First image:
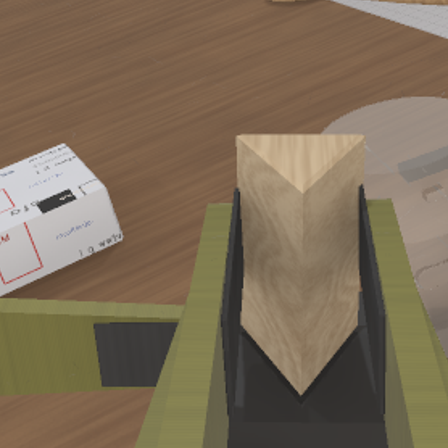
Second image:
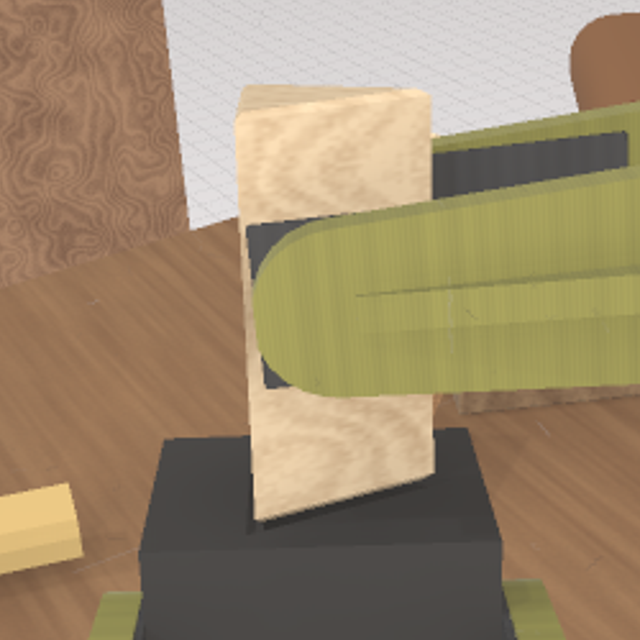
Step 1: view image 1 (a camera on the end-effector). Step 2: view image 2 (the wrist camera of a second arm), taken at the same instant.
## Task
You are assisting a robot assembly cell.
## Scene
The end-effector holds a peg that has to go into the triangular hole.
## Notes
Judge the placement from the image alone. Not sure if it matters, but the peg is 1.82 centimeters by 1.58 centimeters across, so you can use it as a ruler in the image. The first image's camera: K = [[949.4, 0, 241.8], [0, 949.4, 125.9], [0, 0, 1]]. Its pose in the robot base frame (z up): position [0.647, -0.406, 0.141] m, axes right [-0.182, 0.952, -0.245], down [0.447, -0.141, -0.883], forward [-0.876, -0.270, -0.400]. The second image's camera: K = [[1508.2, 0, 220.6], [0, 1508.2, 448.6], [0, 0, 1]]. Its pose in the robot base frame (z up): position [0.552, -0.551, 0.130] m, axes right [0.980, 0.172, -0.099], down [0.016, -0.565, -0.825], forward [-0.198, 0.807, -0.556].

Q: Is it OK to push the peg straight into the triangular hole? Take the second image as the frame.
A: Yes. It's lined up and straight, so slide it straight in.
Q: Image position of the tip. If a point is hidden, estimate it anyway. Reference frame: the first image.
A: (299, 350)
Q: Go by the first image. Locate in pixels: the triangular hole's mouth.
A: (299, 351)
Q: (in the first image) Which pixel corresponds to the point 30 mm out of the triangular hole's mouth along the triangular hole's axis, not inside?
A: (300, 180)
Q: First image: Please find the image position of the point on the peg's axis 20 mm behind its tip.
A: (300, 239)
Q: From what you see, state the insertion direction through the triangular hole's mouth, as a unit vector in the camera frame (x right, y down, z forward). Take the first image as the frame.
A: [0.02, 0.89, 0.45]
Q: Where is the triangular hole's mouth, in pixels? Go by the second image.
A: (316, 484)
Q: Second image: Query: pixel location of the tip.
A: (316, 483)
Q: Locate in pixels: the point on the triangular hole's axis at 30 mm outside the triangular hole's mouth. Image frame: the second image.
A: (304, 152)
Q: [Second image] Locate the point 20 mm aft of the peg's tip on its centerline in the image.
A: (308, 267)
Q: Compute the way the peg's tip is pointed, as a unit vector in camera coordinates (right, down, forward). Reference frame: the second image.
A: [0.06, 0.93, 0.36]
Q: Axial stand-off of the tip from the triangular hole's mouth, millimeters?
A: 0.2 mm
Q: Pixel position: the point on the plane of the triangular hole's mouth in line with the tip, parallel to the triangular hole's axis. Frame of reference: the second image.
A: (316, 485)
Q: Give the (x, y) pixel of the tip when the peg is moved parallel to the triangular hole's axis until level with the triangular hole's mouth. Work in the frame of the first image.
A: (299, 350)
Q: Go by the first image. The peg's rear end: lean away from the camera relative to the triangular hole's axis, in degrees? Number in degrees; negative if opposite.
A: 0
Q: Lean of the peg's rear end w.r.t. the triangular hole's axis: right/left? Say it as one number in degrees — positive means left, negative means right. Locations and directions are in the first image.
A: 0
